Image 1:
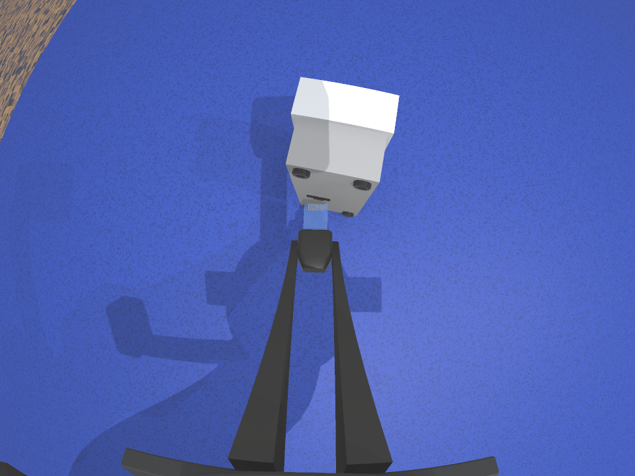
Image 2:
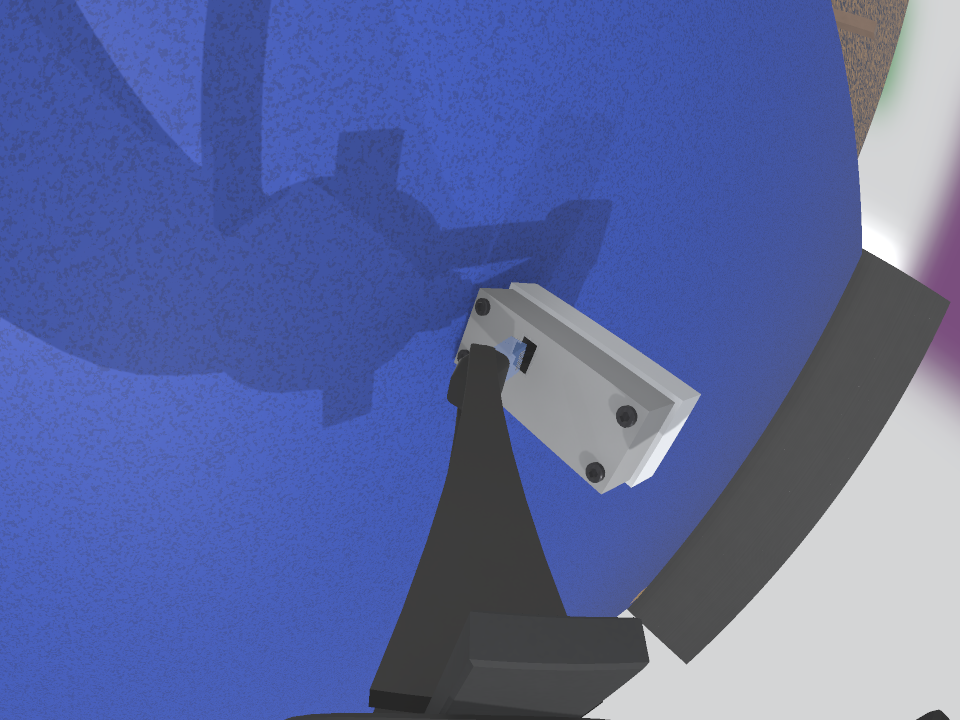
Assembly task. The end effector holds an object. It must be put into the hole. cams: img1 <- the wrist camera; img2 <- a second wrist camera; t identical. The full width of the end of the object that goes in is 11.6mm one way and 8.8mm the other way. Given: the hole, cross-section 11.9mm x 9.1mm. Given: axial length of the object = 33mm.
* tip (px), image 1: (315, 206)
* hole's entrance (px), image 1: (318, 197)
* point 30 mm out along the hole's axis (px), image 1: (306, 256)
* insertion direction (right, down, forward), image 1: [0.20, -0.98, 0.09]
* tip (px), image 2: (515, 353)
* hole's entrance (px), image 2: (524, 355)
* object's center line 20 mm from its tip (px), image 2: (483, 375)
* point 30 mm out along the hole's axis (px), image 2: (461, 361)
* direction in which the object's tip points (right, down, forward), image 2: [0.56, -0.36, 0.75]
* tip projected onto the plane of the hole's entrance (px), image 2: (523, 353)
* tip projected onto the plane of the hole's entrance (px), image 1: (317, 198)

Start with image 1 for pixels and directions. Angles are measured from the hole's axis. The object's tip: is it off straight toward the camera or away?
Away, by 17°.

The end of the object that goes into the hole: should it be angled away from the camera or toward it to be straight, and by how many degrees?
Toward the camera, 17°

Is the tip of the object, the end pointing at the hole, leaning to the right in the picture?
No

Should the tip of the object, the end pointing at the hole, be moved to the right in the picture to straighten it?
Yes

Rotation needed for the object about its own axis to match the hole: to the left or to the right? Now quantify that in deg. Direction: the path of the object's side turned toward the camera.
0°

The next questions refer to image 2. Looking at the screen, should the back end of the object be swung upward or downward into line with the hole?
upward

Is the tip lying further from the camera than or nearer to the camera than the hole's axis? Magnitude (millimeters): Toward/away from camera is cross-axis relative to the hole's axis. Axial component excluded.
0.6 mm further
